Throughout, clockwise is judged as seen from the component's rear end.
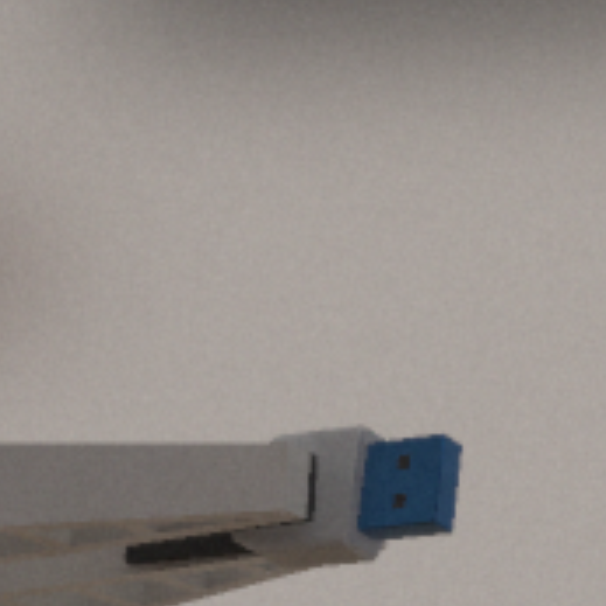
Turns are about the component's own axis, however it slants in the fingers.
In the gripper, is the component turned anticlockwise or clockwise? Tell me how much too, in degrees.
Anticlockwise, 7°
